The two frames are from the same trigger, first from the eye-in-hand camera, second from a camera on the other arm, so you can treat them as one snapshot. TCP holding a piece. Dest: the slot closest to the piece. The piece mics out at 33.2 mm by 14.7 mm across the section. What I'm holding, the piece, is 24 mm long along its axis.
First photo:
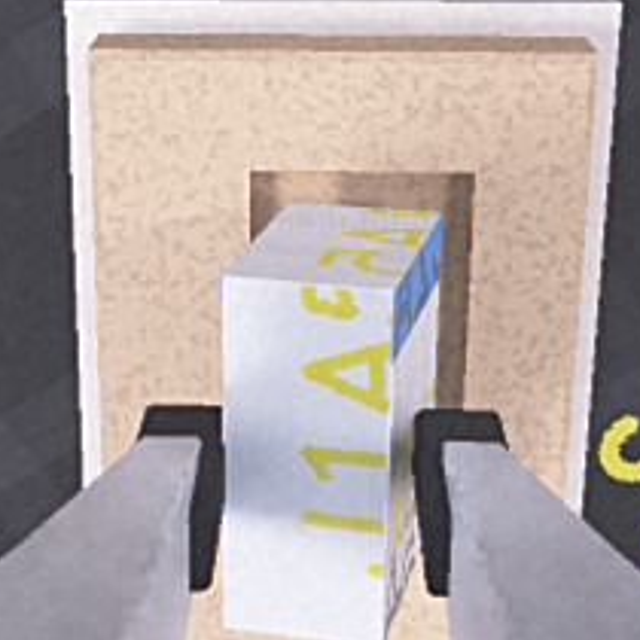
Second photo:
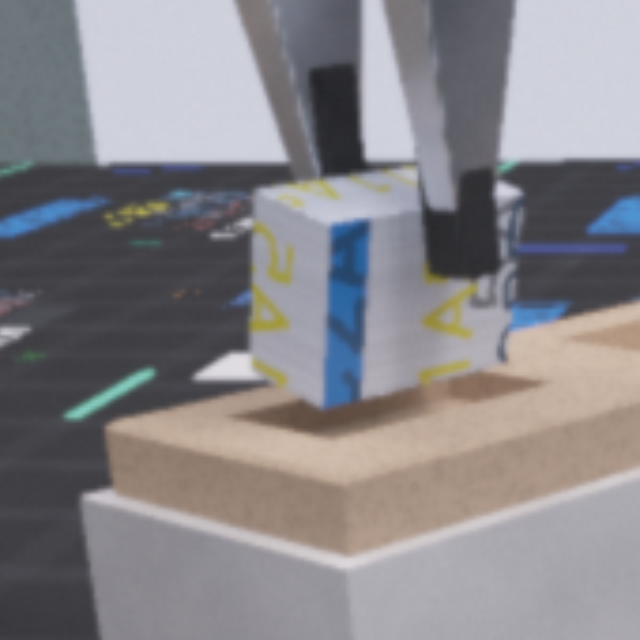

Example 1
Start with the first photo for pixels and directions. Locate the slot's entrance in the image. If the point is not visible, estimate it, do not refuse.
(357, 366)

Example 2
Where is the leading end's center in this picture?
(361, 371)

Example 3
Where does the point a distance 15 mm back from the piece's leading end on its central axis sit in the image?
(327, 428)

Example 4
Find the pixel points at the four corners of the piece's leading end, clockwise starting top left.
(290, 201), (442, 212), (428, 532), (287, 515)

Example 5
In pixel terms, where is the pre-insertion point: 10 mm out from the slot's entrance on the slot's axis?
(358, 404)

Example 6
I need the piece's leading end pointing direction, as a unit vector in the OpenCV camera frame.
[0.26, -0.35, 0.90]

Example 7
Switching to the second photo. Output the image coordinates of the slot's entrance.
(393, 399)

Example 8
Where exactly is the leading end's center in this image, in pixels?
(382, 367)

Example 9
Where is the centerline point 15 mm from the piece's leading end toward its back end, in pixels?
(388, 260)

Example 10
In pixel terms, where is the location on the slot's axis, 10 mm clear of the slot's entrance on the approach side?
(387, 326)

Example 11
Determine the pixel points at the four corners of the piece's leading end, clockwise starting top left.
(249, 371), (436, 330), (507, 364), (322, 409)

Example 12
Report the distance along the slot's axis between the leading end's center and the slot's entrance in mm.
4.6 mm

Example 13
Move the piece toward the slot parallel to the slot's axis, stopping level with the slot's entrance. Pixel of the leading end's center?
(385, 401)

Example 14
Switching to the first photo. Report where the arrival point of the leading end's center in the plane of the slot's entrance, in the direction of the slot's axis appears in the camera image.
(360, 355)

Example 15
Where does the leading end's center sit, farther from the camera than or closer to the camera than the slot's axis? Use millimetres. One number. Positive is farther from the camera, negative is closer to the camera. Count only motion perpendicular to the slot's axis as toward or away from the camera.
-1.2

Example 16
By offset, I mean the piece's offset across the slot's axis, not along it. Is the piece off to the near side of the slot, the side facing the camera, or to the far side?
near

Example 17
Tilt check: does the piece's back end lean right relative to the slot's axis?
No

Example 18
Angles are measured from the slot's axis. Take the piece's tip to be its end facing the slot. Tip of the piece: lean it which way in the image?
Left

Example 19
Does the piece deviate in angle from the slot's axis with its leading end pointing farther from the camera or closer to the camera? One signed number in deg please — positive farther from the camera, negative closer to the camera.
1

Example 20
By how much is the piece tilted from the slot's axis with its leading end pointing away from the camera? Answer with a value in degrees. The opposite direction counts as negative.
1

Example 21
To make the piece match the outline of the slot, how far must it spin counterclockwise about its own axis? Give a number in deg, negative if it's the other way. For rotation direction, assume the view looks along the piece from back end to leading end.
0
